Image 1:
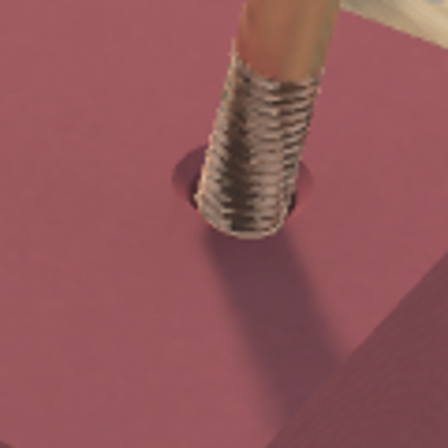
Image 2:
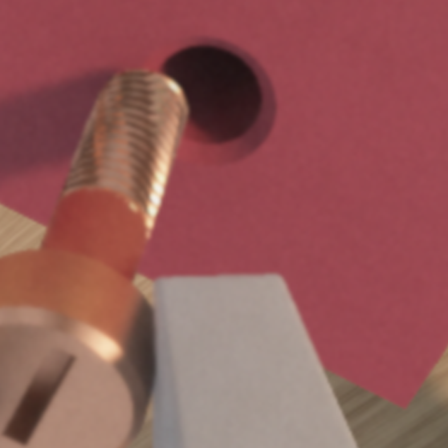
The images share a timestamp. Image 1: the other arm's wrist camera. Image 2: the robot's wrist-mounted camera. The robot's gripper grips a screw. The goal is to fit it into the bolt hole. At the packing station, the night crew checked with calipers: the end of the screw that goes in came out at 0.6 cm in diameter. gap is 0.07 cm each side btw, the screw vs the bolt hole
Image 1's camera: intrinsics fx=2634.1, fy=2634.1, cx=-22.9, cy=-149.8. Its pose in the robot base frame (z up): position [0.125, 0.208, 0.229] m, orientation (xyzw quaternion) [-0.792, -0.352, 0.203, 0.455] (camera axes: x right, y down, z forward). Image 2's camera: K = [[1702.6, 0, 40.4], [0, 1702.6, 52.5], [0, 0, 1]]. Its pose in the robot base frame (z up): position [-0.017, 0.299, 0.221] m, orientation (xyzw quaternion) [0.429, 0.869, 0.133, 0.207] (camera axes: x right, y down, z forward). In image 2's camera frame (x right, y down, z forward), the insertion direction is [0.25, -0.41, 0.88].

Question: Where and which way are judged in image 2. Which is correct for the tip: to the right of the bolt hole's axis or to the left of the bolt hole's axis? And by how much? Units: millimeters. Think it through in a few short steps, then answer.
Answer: Tip at (144,104), bolt hole at (204,102)
Gap along the axis ≈ 0.5 mm
Pushed straight in, it lands at (145,100)
Its miss has a component of 55.0 px to the left
Scale that way ≈ 15.24 px/mm
Offset = 55.0 / 15.24 = 3.6 mm
Answer: 3.6 mm left

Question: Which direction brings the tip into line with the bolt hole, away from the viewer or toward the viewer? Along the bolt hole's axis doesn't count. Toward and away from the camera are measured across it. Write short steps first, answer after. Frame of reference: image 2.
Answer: Image 2: tip at (144,104), bolt hole at (204,102)
Image 1: tip at (239,211), bolt hole at (243,182)
Let g be the gap along the axis, d the offset away from image 2's camera, and s the offset to the right in image 2
s ≈ -3.6 mm
In image 2 it looks 1.5 mm out along the axis: 0.46 g + 0.89 d + 0.03 s = 1.5
In image 1 it looks -1.9 mm out along the axis: 0.8 g - 0.25 d + 0.55 s = -1.9
Solving: g = 0.6 mm, d = 1.5 mm
Answer: toward

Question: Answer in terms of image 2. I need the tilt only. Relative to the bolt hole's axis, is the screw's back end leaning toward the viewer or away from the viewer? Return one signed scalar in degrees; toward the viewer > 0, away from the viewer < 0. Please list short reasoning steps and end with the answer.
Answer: If it were straight, the screw would be seen about 28° from end-on
It's seen about 37° from end-on
Its back end leans 37 - 28 = 9° away from the viewer, so its tip points toward the viewer
Answer: -9
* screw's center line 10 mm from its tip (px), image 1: (270,91)
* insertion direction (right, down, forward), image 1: [0.00, 0.86, 0.50]
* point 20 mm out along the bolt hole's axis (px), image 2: (145,259)
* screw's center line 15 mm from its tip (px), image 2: (92,246)
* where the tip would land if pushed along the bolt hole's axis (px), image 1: (239,218)
